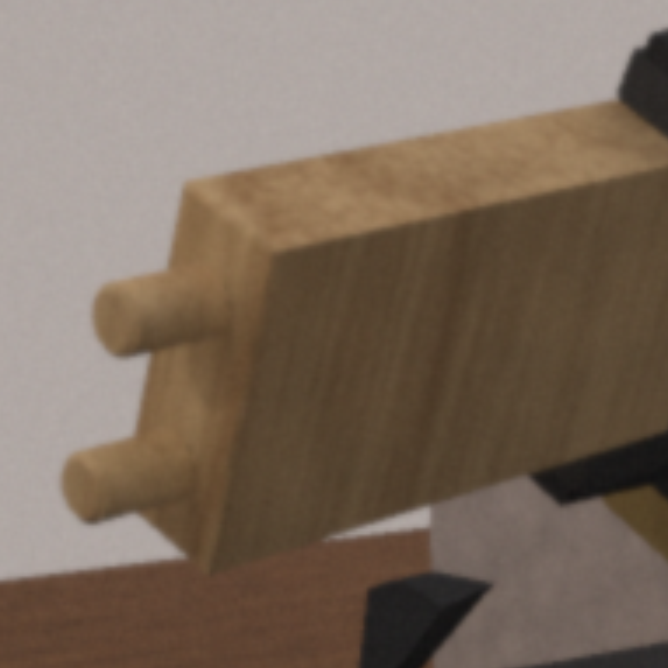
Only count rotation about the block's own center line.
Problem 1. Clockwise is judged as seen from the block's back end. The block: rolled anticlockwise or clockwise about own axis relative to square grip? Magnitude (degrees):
6.6 degrees clockwise
